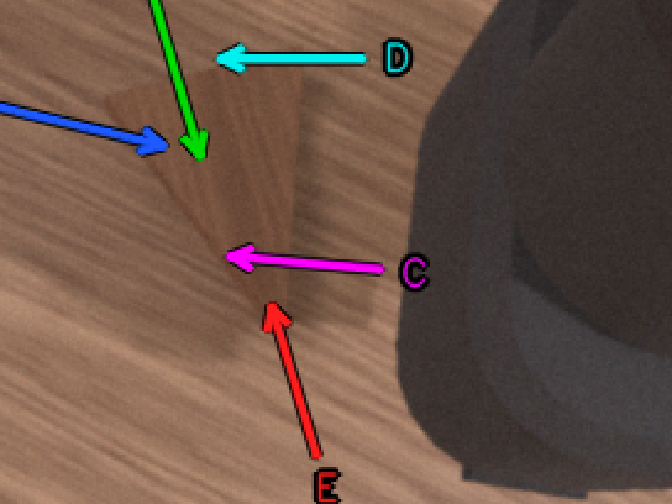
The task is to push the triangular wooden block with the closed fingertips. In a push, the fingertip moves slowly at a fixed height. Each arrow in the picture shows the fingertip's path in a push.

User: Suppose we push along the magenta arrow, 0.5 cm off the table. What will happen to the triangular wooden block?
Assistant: It slides, and turns clockwise by about 30° (seen from above).

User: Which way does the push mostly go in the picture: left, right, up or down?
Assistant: left
